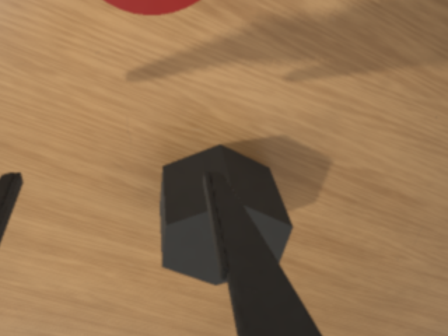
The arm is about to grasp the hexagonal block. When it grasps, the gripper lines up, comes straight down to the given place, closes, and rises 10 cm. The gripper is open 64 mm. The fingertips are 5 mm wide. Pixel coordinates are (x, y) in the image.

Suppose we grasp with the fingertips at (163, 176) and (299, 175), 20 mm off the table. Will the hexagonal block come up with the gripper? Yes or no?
No
